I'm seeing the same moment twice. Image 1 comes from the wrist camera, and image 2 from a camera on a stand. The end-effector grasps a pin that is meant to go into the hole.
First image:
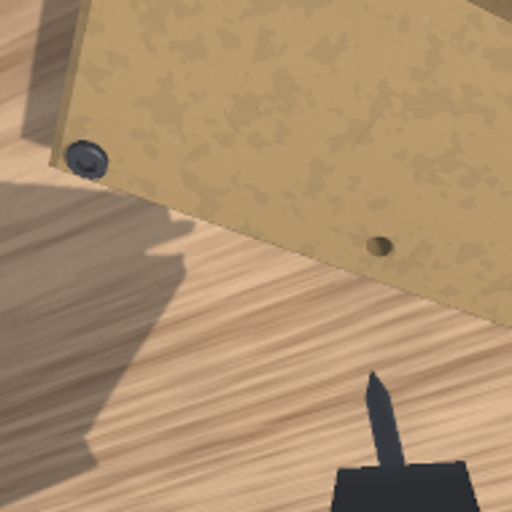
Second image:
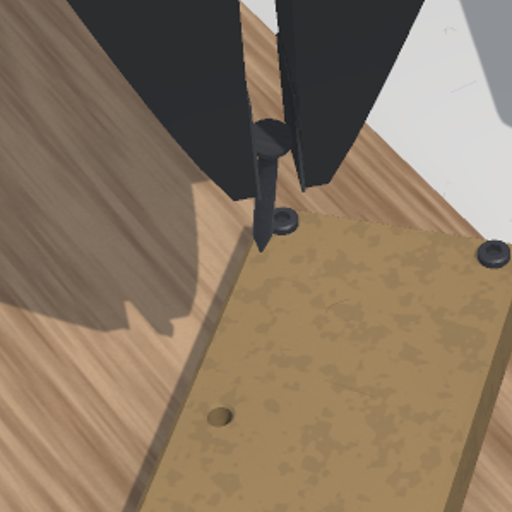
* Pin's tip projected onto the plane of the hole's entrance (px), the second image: [278, 402]
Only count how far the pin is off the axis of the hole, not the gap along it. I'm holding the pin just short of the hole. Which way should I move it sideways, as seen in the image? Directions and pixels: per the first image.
Right.
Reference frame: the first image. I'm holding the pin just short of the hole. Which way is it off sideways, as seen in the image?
Left.
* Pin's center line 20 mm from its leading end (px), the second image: [266, 180]
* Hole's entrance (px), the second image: [219, 414]
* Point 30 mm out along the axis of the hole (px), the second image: [203, 300]
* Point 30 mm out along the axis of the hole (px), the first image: [377, 376]
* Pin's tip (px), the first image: [372, 372]
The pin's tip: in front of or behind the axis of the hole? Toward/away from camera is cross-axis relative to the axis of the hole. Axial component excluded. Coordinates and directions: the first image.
In front
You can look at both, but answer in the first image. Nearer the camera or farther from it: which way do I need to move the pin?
Farther from it.
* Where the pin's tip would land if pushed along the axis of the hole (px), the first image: [374, 197]
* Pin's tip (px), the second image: [261, 251]
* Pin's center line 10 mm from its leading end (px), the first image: [382, 420]
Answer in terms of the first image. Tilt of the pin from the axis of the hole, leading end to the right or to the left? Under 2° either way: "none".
Left
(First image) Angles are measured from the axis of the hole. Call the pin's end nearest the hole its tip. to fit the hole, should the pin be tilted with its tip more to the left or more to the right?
right
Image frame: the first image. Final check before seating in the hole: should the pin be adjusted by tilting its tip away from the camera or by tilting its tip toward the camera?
It should be adjusted by tilting its tip 6° toward the camera.
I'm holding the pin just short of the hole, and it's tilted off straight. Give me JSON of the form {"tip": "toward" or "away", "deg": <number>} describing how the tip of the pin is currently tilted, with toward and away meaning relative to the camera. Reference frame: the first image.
{"tip": "away", "deg": 6}
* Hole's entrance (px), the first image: [379, 248]
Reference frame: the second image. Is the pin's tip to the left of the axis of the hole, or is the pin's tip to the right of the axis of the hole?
Right
